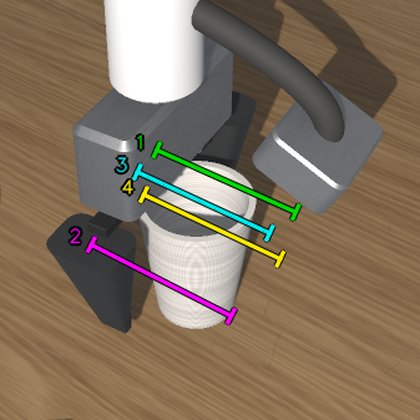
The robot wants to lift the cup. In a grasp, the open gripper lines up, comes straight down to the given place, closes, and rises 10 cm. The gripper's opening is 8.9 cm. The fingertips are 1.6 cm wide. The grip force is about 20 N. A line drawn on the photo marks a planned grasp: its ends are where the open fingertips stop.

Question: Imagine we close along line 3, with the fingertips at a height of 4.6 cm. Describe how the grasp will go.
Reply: A finger catches its edge, and pushes it aside.
